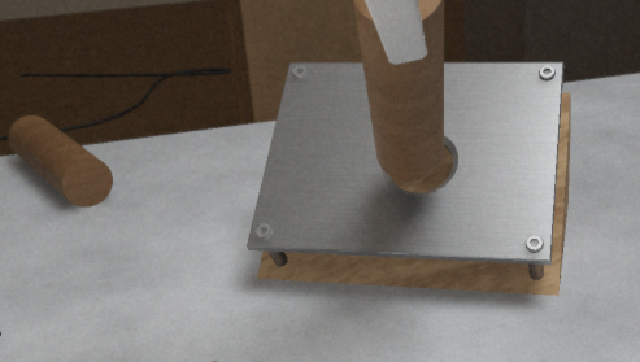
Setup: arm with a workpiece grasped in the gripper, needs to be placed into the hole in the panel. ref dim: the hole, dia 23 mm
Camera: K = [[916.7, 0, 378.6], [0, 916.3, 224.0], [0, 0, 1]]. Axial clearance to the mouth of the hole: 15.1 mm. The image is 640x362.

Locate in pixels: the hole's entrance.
(419, 162)
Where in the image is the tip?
(409, 150)
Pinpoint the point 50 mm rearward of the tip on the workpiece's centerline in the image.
(403, 69)
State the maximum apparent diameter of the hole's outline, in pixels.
66 px
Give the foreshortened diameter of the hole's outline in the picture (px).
54 px
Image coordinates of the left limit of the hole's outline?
(388, 170)
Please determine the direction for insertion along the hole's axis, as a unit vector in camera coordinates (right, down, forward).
[0.18, 0.48, 0.86]
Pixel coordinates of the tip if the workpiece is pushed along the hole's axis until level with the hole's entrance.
(416, 174)
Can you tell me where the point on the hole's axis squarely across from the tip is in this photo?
(413, 137)
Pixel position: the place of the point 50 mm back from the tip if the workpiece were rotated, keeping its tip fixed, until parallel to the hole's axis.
(383, 54)
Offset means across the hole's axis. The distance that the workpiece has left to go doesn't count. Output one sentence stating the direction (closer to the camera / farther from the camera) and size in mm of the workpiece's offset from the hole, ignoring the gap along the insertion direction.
The workpiece is 5 mm closer to the camera.
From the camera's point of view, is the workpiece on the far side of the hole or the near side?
The near side
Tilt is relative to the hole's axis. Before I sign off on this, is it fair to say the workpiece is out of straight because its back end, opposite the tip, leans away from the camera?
No
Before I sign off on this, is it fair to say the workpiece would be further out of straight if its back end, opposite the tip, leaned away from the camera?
No
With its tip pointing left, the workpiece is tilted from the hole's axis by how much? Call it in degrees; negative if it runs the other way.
+5
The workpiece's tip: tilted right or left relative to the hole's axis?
left
